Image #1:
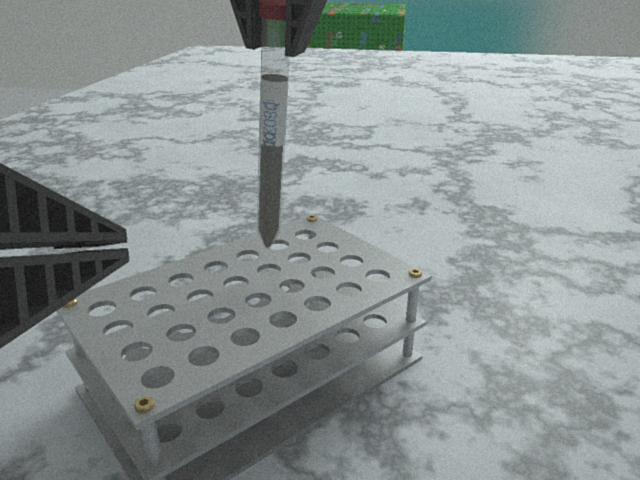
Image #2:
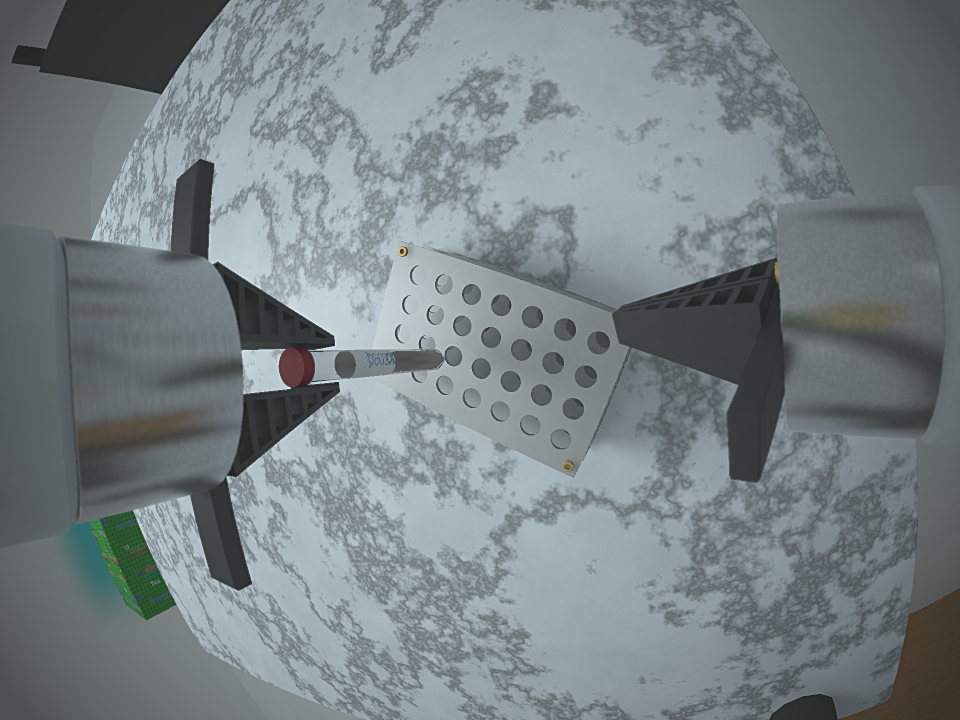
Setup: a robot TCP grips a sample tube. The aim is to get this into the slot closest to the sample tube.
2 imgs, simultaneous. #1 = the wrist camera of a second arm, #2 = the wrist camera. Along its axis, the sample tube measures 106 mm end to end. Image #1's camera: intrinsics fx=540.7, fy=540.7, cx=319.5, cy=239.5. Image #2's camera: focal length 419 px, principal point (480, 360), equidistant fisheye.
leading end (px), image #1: (267, 247)
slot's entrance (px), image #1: (268, 269)
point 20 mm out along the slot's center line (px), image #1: (267, 232)
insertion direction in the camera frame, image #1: [0.00, 0.89, 0.46]
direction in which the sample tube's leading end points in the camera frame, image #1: [-0.09, 0.84, 0.53]
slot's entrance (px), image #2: (453, 356)
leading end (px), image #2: (442, 359)
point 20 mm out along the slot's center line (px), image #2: (434, 361)
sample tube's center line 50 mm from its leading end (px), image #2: (388, 362)
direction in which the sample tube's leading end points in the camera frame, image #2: [0.39, -0.03, 0.92]
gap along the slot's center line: 12 mm
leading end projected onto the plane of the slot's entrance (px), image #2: (453, 356)
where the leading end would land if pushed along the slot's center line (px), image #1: (268, 270)

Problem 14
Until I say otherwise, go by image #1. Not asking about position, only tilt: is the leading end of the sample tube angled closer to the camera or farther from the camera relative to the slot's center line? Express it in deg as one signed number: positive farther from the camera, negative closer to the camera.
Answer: 5
